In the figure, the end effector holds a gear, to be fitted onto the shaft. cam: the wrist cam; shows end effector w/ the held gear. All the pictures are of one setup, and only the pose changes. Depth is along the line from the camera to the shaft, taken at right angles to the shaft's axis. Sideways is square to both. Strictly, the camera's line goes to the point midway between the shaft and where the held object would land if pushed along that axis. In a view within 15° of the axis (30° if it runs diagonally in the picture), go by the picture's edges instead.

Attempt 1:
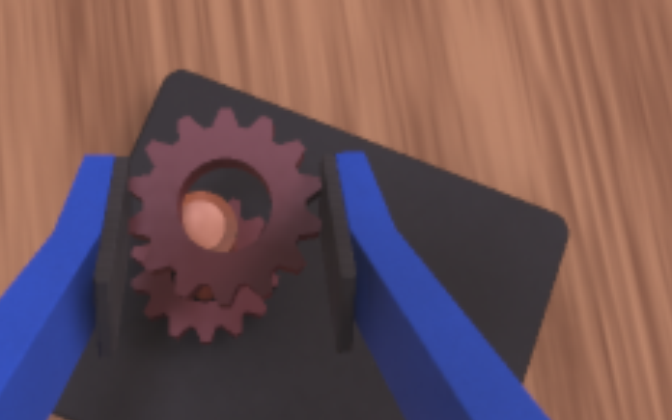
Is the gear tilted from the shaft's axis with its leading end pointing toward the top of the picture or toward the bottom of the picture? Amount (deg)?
up, 3°
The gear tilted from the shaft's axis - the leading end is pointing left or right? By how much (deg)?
right, 3°
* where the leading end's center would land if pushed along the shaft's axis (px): (227, 215)

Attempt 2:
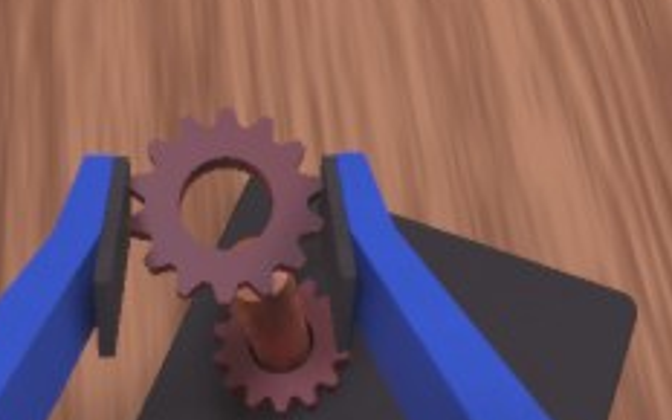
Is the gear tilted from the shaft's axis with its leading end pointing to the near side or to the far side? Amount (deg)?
far side, 14°
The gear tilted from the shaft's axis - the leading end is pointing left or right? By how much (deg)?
left, 4°
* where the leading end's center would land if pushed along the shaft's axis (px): (245, 264)

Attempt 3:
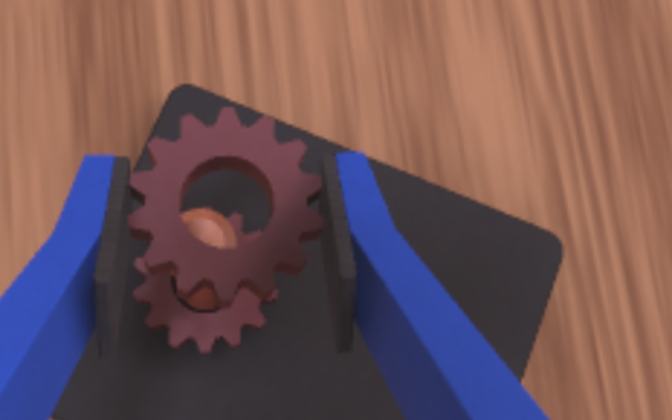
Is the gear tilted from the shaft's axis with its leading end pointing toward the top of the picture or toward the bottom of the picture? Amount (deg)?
down, 3°
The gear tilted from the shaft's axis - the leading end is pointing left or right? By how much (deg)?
left, 2°
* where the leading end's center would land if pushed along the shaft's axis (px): (225, 223)

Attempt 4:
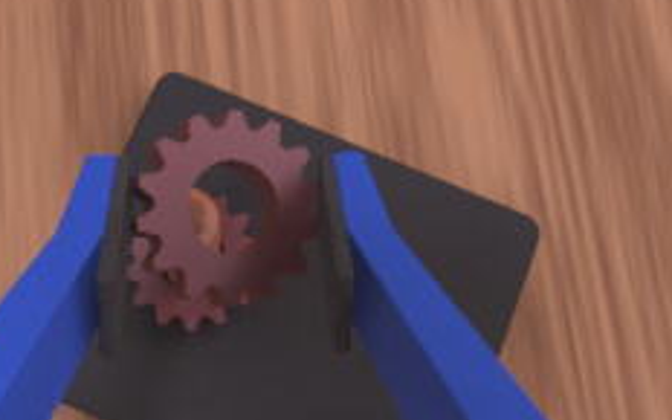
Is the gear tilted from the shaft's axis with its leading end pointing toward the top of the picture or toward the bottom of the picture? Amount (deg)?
up, 5°
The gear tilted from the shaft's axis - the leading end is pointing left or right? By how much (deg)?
left, 16°
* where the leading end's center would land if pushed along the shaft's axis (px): (219, 227)

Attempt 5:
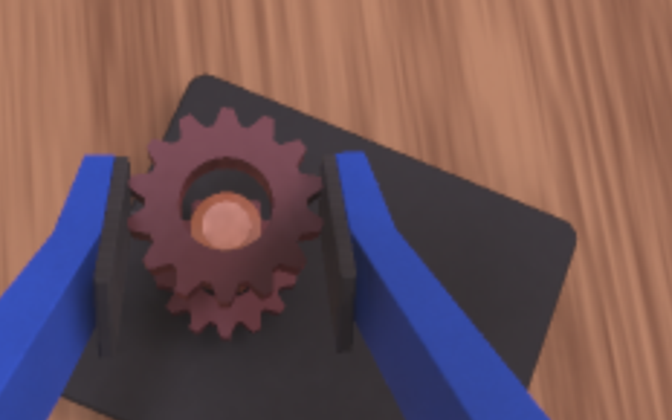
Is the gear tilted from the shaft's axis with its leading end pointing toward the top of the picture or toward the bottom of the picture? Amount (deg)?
0°
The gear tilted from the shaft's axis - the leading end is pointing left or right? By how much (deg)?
0°
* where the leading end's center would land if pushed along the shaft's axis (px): (226, 225)

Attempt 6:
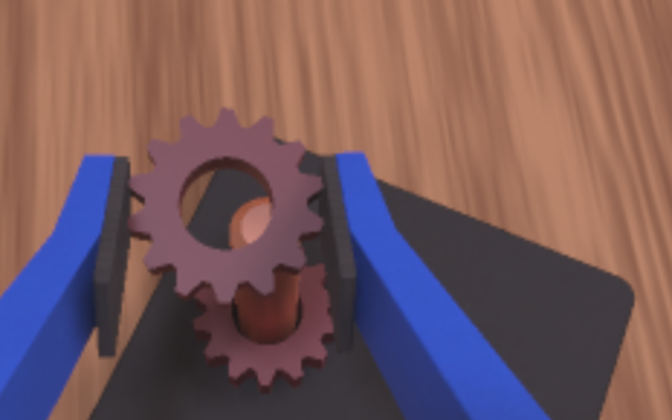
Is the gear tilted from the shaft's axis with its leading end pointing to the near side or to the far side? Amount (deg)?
far side, 11°
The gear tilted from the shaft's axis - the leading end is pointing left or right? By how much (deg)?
left, 2°
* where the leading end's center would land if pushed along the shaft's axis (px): (227, 225)

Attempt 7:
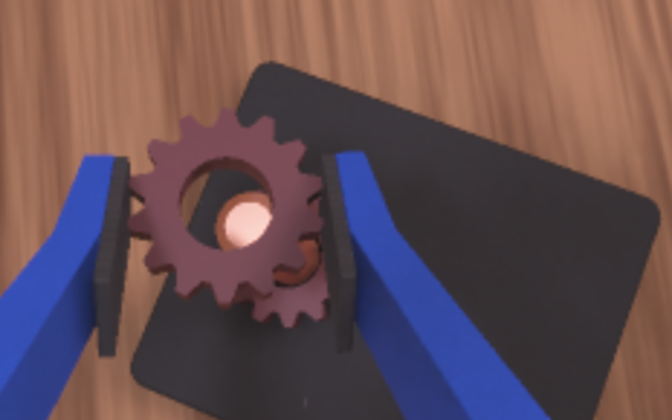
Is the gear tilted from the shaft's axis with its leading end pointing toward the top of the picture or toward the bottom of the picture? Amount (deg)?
down, 3°
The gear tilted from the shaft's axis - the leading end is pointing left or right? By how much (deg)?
left, 11°
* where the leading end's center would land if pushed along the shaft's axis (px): (238, 221)

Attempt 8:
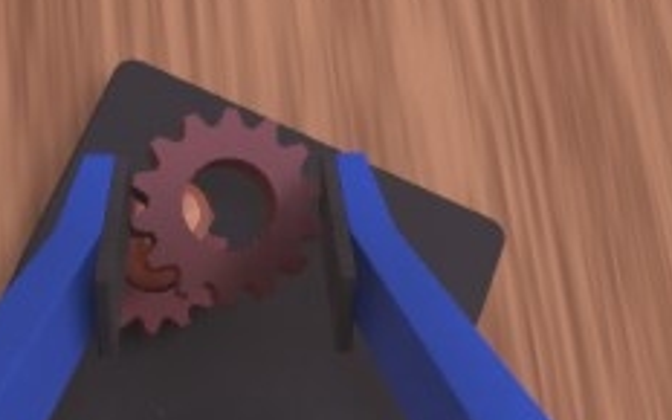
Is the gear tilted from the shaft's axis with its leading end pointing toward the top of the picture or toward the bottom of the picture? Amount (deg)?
up, 2°
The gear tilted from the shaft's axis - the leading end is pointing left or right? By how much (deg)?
left, 2°
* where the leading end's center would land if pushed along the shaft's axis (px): (218, 217)
